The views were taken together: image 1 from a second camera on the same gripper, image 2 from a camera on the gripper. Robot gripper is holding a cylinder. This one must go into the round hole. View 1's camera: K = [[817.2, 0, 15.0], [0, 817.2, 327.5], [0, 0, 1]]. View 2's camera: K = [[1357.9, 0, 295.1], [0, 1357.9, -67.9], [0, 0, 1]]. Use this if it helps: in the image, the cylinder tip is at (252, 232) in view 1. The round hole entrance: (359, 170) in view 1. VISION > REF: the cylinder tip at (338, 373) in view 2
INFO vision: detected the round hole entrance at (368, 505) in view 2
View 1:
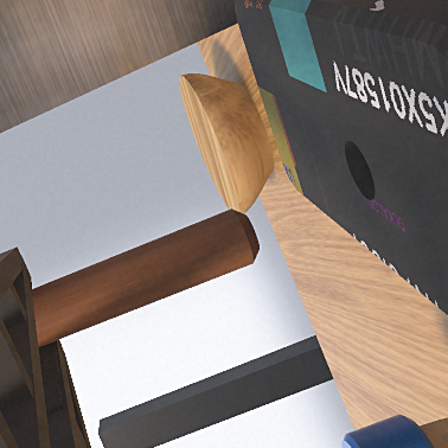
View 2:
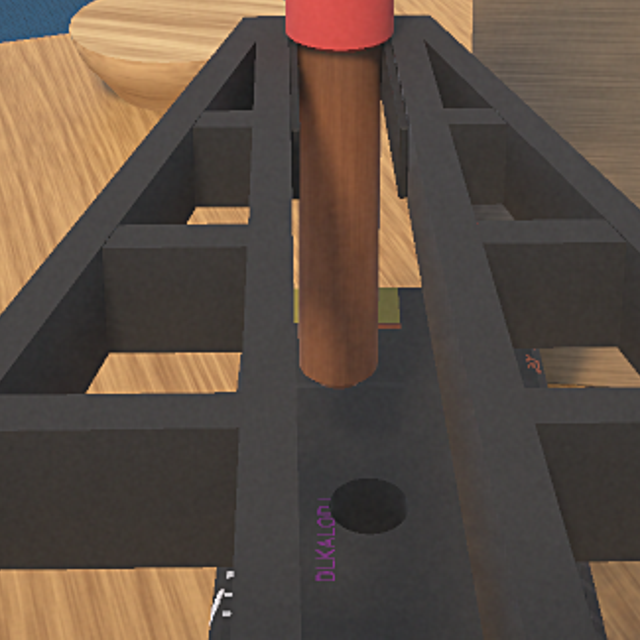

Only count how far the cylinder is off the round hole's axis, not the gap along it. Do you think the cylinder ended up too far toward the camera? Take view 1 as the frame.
No
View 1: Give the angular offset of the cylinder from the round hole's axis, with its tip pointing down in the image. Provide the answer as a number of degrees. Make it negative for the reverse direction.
1
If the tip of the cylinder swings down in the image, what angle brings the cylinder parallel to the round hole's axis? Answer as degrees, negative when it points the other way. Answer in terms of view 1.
-1
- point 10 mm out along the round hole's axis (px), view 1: (293, 198)
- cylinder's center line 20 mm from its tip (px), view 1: (130, 280)
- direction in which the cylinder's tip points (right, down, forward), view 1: [0.92, -0.36, -0.16]
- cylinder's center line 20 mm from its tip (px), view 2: (338, 220)
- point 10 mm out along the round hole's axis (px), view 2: (368, 434)
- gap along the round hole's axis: 17 mm
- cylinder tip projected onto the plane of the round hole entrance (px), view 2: (340, 493)
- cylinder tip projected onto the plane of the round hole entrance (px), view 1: (359, 187)
